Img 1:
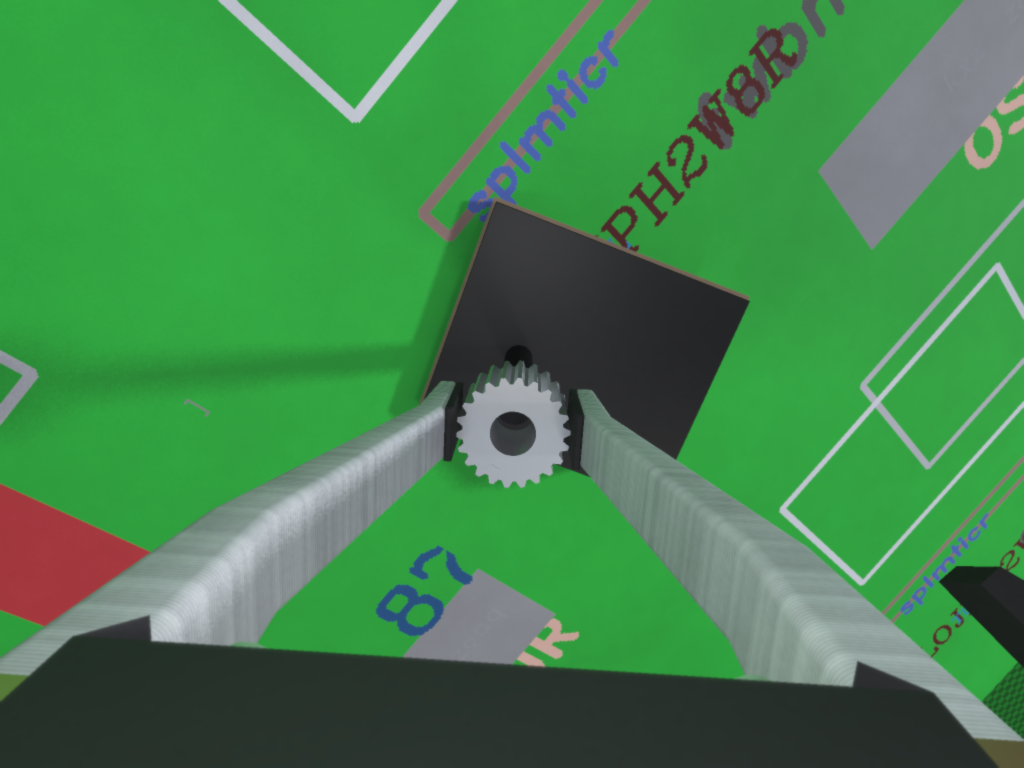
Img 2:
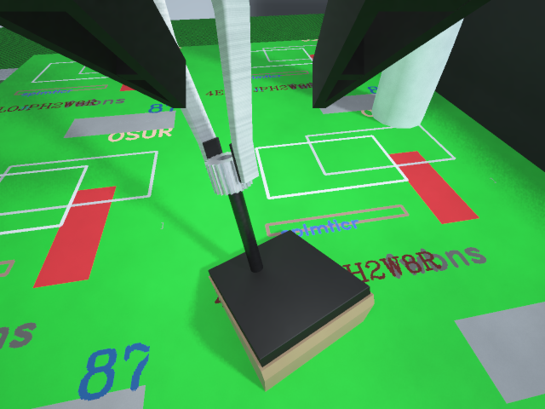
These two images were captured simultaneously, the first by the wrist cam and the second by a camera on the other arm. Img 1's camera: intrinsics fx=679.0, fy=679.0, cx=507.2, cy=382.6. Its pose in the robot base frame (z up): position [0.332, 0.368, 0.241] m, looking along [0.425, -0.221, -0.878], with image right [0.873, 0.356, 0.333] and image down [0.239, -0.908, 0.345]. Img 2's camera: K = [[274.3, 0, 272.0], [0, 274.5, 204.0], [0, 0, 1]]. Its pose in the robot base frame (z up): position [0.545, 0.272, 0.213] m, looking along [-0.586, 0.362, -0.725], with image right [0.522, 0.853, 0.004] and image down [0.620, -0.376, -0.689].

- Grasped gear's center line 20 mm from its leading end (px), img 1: x=513, y=432
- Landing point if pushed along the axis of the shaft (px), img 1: x=515, y=406
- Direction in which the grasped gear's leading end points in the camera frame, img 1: [0.04, -0.22, 0.97]
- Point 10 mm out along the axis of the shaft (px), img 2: x=231, y=178
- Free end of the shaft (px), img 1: x=514, y=406
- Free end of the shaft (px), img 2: x=234, y=191
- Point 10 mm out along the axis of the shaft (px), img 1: x=513, y=416
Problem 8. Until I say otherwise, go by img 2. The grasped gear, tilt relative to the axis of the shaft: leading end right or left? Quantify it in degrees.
0 degrees
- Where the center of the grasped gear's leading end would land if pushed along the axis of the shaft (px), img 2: x=235, y=191
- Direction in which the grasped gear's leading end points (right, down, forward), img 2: [0.20, 0.88, 0.44]
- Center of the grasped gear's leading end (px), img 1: x=515, y=410
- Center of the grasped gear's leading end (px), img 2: x=233, y=186
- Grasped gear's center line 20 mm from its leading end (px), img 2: x=225, y=158
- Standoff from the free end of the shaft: 4.0 mm
